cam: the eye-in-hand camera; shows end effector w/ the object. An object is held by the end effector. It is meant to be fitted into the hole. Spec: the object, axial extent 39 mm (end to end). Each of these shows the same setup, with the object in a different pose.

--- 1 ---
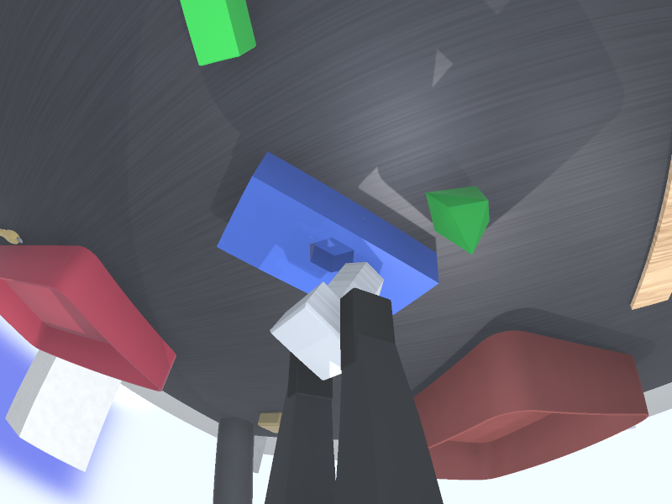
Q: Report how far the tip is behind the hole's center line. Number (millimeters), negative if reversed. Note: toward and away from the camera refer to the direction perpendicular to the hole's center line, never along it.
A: 7.1
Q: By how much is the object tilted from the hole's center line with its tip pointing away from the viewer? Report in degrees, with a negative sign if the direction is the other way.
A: 8
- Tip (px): (362, 280)

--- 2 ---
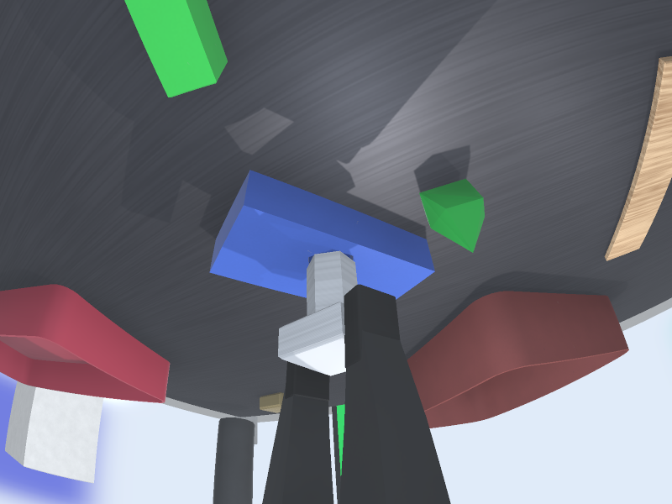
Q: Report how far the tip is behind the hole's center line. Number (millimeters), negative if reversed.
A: 0.0
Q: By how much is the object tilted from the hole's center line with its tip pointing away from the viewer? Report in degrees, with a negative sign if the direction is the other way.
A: 2
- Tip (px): (330, 265)

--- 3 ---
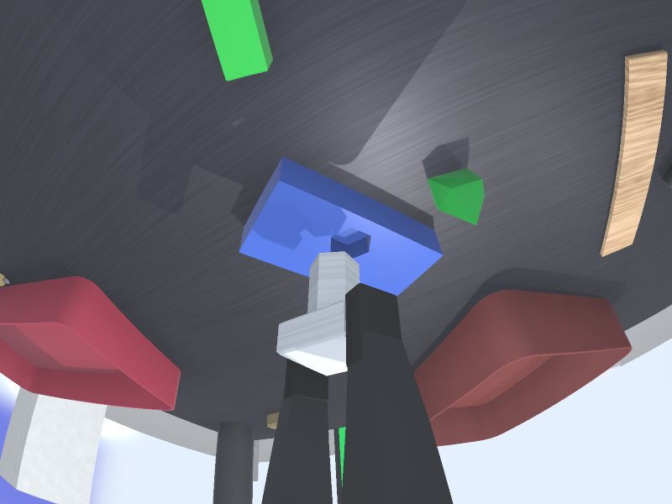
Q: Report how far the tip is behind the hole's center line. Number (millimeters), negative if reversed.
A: -5.7
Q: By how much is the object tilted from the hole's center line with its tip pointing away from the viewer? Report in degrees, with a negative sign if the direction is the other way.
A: -4
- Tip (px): (334, 265)

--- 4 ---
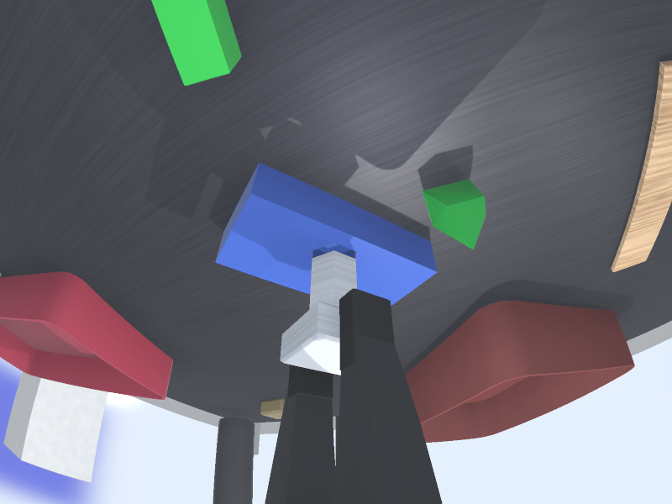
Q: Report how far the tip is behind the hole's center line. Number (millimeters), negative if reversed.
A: 0.0
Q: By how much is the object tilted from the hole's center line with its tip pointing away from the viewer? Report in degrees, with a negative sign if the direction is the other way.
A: 0
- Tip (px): (333, 266)

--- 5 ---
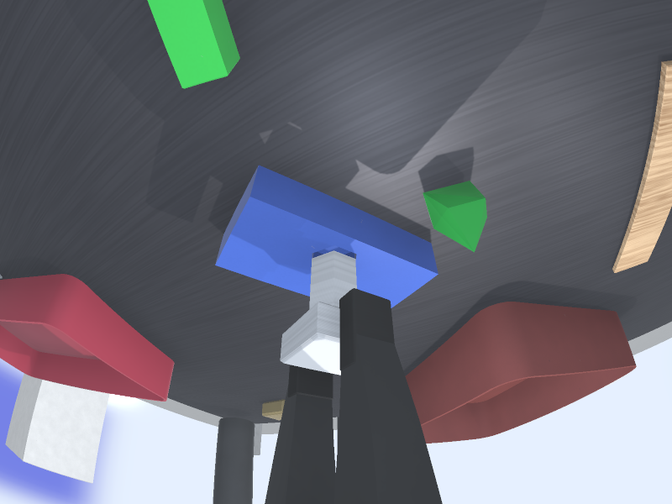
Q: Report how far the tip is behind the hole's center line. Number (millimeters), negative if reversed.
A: -0.1
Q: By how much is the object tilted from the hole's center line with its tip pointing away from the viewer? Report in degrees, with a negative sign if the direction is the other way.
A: 0
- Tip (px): (333, 266)

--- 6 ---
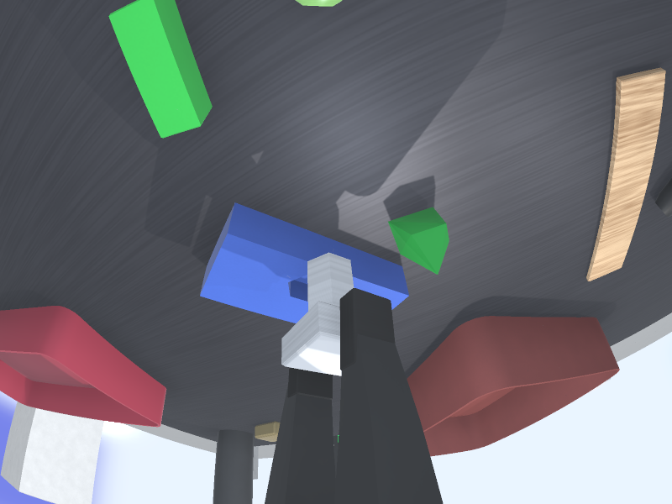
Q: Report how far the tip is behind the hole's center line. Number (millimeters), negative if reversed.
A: -13.4
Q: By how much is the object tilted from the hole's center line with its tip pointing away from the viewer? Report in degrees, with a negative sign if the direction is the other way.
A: -1
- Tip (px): (328, 268)
